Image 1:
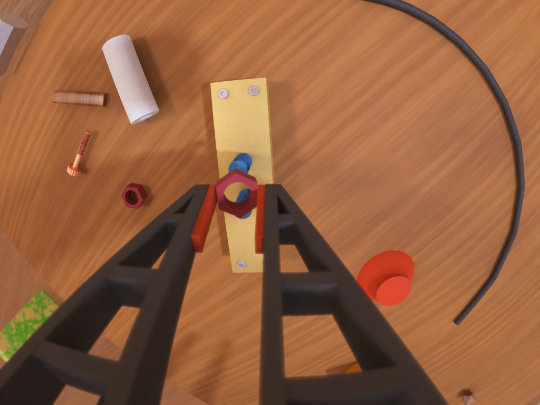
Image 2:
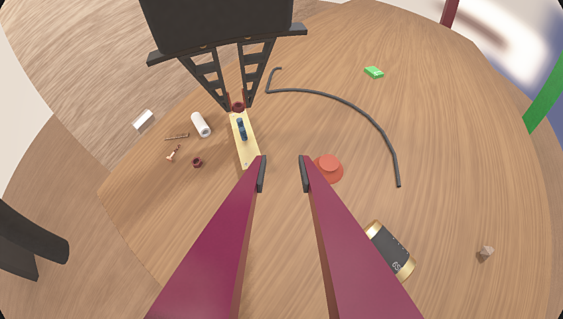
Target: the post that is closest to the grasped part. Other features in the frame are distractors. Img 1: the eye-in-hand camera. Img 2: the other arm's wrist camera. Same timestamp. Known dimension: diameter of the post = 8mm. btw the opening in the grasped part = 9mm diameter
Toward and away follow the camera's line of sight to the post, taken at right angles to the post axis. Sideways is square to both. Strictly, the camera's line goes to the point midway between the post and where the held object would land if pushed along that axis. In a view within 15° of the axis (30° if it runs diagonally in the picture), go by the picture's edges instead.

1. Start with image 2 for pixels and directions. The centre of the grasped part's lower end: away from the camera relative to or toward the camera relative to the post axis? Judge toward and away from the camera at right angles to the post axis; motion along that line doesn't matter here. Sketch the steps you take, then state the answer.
Image 2: leading end at [238, 109], post at [239, 119]
Image 1: leading end at [237, 189], post at [237, 170]
Let g be the gap along the axis, d the offset away from image 2's camera, and s the offset to the right in image 2
s ≈ 2.1 mm
In image 2 it looks 11.1 mm out along the axis: 0.74 g + 0.67 d = 11.1
In image 1 it looks 5.5 mm out along the axis: 0.28 g - 0.77 d - 0.57 s = 5.5
Solving: g = 17.2 mm, d = -2.4 mm
Final answer: Toward
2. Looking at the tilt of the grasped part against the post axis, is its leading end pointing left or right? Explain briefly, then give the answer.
Leading end at [238, 109]
10 mm back along its center line: [238, 102]
If it were straight, that would be at [236, 102]
The difference has a component of 1.7 px right
At about 0.91 px/mm, that's 1.7 / 0.91 = 1.9 mm
Its back end leans asin(1.9 / 10) = 11° that way, so its leading end points left
Final answer: Left
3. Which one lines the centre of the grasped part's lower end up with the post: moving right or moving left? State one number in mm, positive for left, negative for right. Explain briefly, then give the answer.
Leading end at [238, 109], post at [239, 119]
Gap along the axis ≈ 17.2 mm
Pushed straight on, it lands at [241, 120]
Its miss has a component of 1.8 px right
Scale that way ≈ 0.83 px/mm
Offset = 1.8 / 0.83 = 2.2 mm
Final answer: 2.2
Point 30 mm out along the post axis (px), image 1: [222, 195]
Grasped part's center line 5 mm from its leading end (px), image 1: [237, 194]
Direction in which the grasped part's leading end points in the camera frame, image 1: [-0.15, -0.34, 0.93]
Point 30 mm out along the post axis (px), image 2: [233, 100]
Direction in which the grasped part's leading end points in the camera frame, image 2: [-0.14, 0.60, 0.79]
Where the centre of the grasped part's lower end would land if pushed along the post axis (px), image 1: [243, 176]
